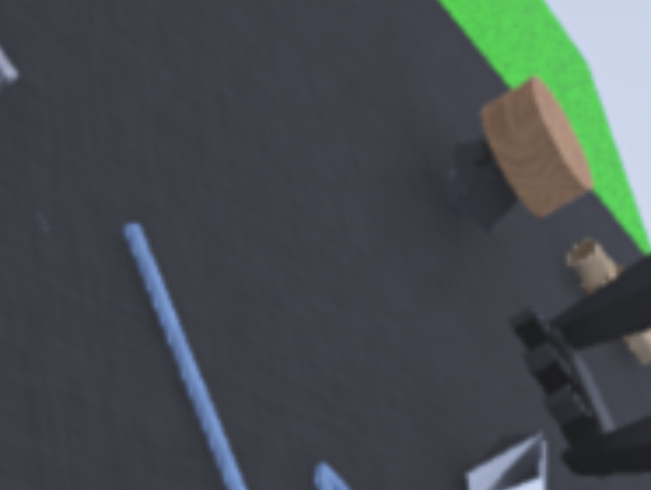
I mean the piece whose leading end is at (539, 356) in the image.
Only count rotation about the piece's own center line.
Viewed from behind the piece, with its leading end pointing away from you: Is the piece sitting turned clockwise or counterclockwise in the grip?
Clockwise
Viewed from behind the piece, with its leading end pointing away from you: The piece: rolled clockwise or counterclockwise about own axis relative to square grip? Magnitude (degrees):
12° clockwise
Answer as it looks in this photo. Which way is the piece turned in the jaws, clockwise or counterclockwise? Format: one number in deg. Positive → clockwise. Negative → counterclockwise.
-12
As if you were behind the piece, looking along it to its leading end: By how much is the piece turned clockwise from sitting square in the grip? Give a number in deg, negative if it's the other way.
12
